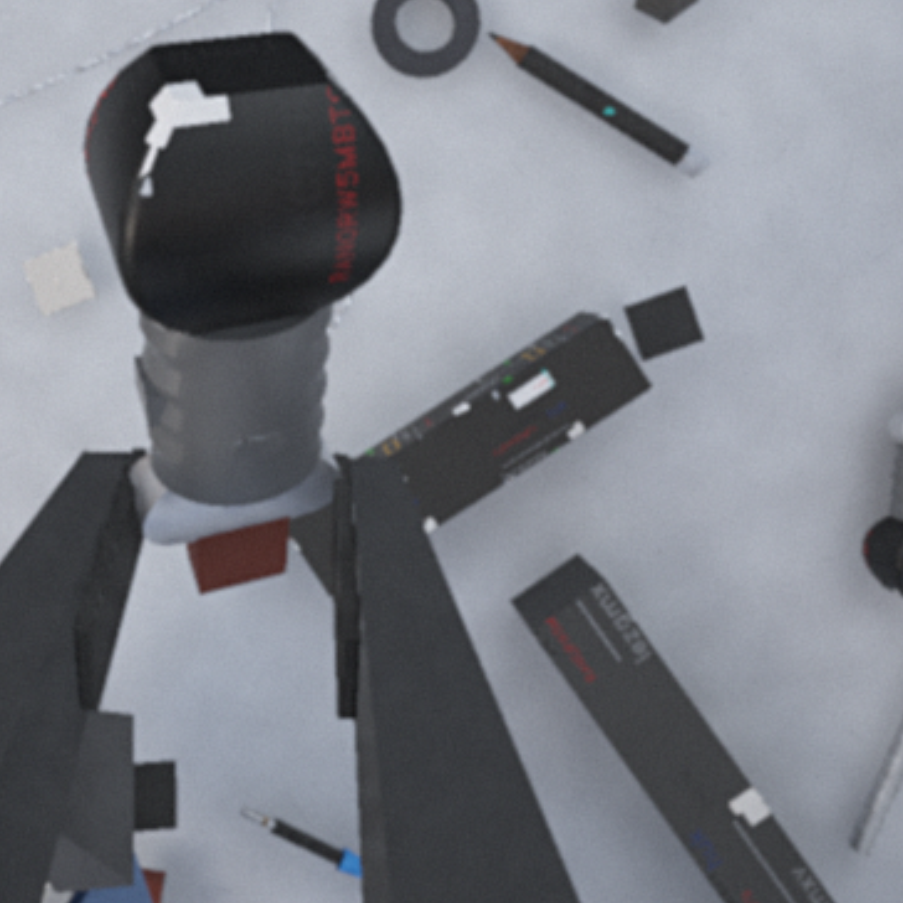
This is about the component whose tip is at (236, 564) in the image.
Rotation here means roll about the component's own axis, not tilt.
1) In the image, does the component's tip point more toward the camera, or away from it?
away
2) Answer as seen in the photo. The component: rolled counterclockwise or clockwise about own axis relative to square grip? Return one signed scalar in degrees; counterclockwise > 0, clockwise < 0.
20
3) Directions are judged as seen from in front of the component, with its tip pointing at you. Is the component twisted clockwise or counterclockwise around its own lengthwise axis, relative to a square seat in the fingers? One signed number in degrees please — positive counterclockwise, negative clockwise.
-20
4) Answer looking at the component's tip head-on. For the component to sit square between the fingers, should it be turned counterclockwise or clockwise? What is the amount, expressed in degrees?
counterclockwise, 20°
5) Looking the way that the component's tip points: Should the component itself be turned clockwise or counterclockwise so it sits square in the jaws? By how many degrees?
clockwise, 20°
